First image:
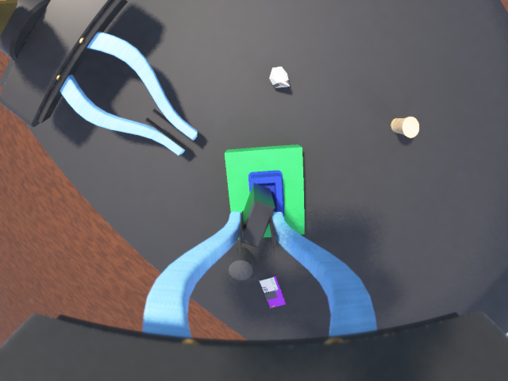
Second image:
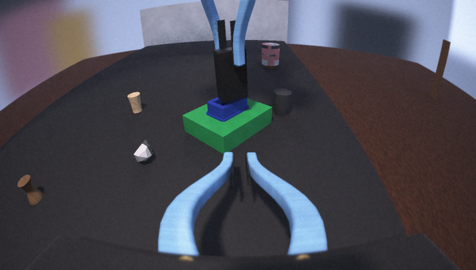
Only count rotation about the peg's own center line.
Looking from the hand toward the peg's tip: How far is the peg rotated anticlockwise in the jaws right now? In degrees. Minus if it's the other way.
-20
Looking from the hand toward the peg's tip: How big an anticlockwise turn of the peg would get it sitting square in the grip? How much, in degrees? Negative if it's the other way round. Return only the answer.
20
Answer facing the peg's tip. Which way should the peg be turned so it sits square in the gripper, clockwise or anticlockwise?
Clockwise
